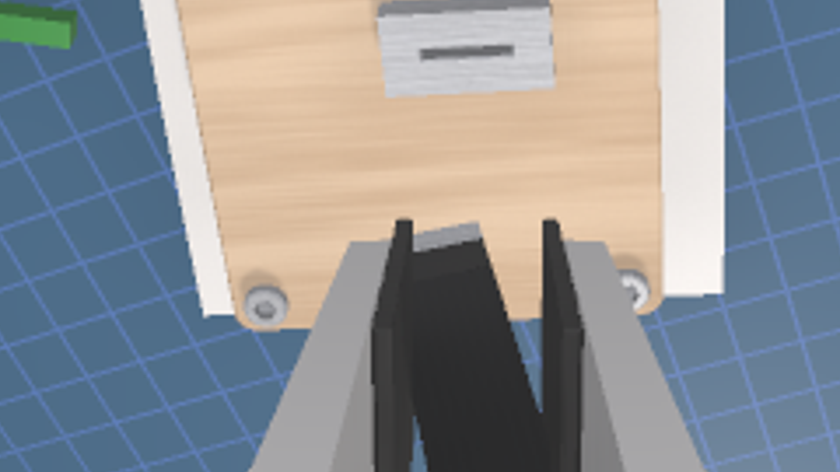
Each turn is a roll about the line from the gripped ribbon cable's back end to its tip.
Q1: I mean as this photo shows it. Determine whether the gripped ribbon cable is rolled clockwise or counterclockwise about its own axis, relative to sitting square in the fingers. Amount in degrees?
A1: 8.3° counterclockwise
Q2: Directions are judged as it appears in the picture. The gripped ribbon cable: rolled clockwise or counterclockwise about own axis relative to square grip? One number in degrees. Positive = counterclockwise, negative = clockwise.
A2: 8.3
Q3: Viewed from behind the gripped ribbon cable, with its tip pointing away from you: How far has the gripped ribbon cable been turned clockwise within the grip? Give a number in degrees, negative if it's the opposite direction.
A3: -8.3
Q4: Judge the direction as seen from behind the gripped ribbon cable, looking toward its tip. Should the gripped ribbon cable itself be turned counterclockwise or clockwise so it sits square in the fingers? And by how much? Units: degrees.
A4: 8.3° clockwise
